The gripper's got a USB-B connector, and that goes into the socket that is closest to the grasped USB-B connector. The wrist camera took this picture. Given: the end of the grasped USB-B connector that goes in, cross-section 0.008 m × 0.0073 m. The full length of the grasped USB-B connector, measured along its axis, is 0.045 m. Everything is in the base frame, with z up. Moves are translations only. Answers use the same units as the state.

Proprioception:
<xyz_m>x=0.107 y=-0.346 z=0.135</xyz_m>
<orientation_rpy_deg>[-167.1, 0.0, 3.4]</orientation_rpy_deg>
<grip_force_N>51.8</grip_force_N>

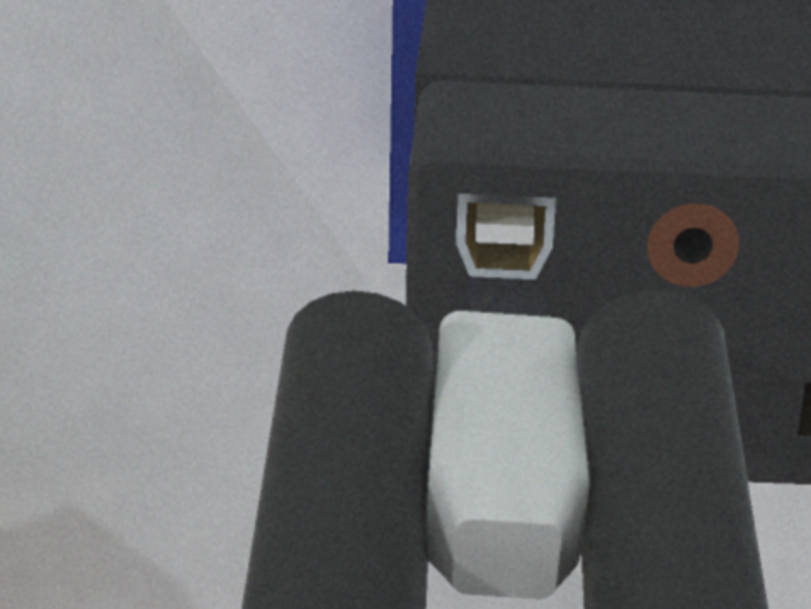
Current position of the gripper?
x=0.107 y=-0.346 z=0.135
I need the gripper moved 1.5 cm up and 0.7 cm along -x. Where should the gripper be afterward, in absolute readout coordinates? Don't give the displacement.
x=0.100 y=-0.346 z=0.150
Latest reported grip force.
51.8 N
